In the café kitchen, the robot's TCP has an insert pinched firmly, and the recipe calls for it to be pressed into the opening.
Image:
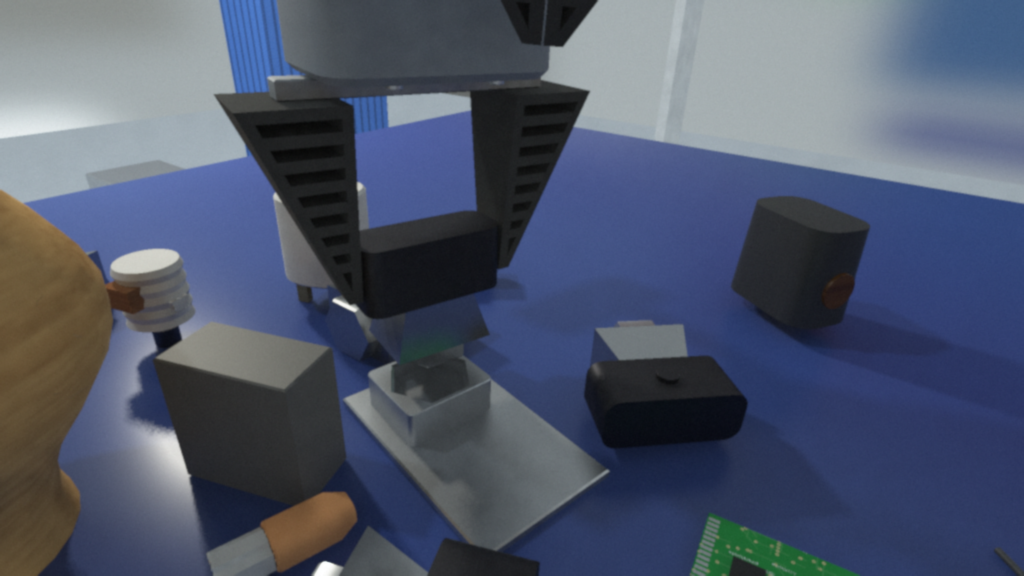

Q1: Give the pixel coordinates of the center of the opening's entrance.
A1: (429, 375)

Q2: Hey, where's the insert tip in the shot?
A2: (430, 346)

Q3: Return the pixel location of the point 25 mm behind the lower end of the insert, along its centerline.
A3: (428, 292)

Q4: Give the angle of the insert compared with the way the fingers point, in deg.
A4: 0

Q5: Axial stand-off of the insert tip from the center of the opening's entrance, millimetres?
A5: 4.7 mm

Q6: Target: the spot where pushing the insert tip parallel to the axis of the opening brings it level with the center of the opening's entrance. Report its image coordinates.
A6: (430, 356)

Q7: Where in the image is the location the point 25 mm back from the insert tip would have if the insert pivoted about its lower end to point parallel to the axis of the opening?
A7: (428, 292)

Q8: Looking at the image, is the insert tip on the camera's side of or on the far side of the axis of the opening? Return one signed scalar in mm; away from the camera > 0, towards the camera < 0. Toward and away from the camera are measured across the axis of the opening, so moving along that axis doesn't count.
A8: 13.0

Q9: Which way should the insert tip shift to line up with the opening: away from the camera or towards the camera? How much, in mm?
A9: 13.0 mm towards

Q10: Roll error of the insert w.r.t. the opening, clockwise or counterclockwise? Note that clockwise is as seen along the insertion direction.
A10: Clockwise

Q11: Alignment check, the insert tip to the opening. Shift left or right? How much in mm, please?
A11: 0.5 mm left

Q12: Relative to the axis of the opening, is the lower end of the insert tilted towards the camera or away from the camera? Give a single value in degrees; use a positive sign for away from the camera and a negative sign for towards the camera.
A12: 0

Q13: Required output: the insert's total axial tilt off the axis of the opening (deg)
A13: 0
